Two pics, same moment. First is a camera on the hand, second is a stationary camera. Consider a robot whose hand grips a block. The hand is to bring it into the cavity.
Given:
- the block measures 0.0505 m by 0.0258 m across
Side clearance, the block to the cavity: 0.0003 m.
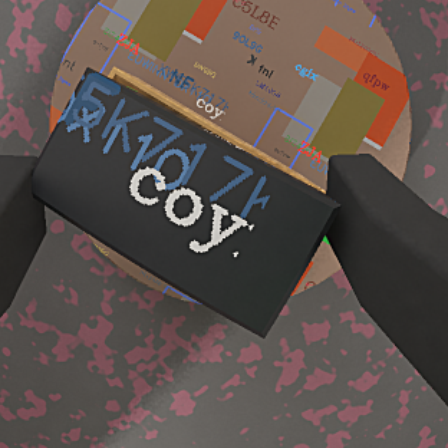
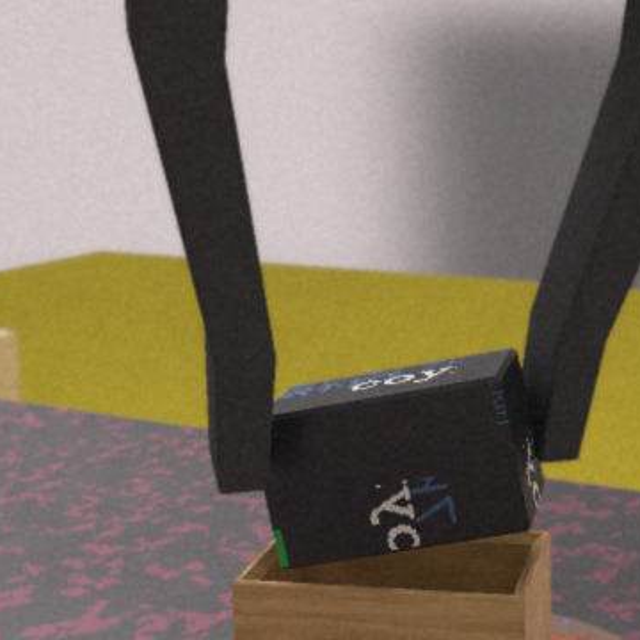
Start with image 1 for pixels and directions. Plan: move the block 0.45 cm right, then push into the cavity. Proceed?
No. That move goes the wrong way. Tilt the block's back end 9° right and 6° down in the image, pivoting on its leading end. Roll it 2° clockwise, as seen from its back end. Move the block 0.45 cm left. Then slide it straight in.
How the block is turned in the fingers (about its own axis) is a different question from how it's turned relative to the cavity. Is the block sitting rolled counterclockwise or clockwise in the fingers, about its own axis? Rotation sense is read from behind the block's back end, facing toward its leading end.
clockwise
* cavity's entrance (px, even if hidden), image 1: [184, 192]
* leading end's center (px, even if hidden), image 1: [203, 195]
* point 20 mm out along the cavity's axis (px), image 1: [179, 206]
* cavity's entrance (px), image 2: [398, 555]
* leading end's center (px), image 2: [419, 528]
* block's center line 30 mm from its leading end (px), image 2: [388, 387]
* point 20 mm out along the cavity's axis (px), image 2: [396, 460]
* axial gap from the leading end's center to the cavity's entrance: 0.50 cm
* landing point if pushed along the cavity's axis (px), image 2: [419, 551]
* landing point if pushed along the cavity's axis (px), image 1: [204, 192]
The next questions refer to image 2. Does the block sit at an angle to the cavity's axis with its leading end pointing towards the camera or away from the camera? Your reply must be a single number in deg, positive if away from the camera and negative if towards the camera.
-3
